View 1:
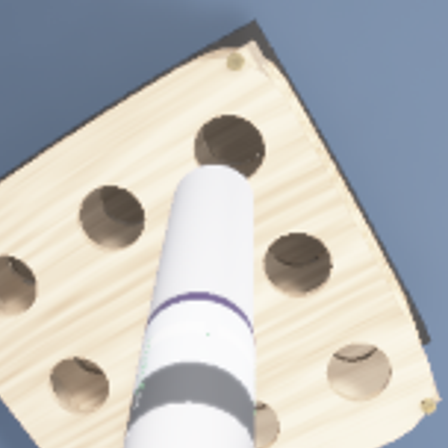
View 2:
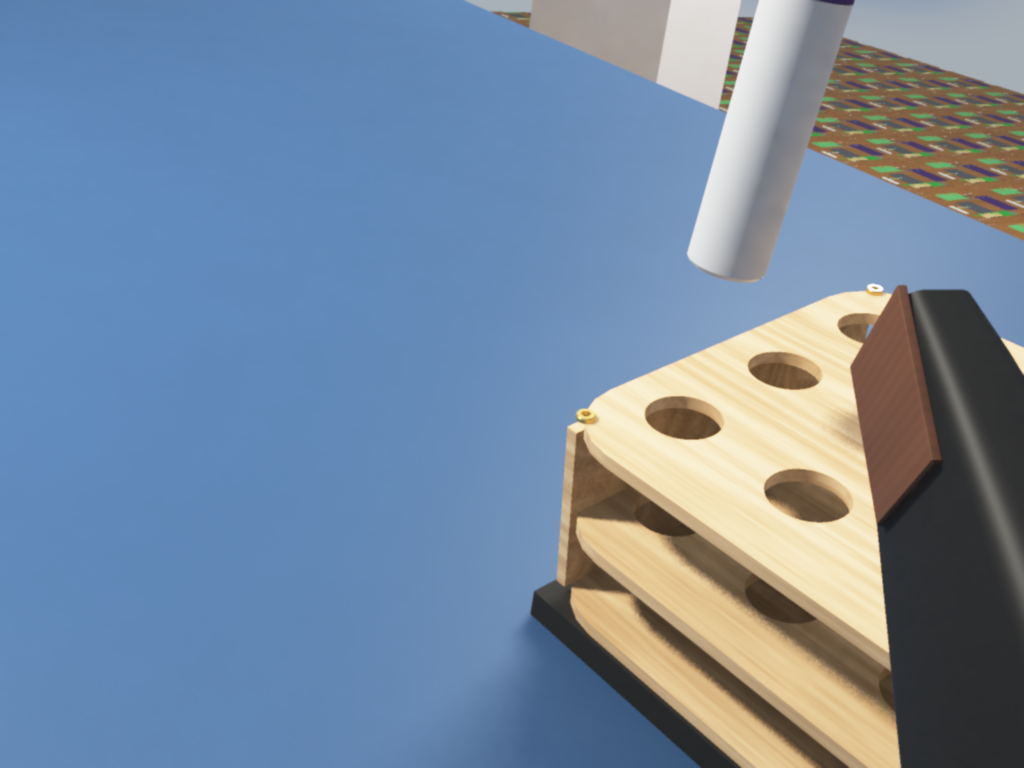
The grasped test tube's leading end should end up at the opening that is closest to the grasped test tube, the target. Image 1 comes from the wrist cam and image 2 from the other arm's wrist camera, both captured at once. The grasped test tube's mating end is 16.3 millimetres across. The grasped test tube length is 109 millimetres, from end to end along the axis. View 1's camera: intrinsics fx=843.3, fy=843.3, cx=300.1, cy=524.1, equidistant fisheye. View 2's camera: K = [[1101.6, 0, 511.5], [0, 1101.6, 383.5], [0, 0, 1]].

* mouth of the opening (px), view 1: x=228, y=150
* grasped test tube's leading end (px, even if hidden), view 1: x=213, y=200
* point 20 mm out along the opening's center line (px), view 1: x=222, y=165
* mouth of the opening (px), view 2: x=684, y=417
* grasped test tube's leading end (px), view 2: x=725, y=267
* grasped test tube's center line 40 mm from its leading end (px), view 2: x=785, y=70
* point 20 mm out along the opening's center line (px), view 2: x=695, y=338
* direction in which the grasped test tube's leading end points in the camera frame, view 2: [-0.19, 0.86, 0.47]
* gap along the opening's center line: 36.8 mm
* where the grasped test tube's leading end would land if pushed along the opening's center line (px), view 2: x=703, y=417
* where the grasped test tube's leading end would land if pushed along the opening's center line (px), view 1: x=226, y=166

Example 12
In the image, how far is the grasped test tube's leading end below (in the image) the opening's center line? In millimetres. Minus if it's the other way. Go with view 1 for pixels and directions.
4.2

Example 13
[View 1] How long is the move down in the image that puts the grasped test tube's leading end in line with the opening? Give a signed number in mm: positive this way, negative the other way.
-4.2

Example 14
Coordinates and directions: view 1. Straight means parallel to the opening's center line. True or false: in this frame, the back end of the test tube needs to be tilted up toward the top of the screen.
True

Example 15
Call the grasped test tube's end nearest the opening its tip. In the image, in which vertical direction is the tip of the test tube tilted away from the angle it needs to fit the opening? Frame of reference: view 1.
Up

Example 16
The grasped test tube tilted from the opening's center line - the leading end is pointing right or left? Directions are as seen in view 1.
left
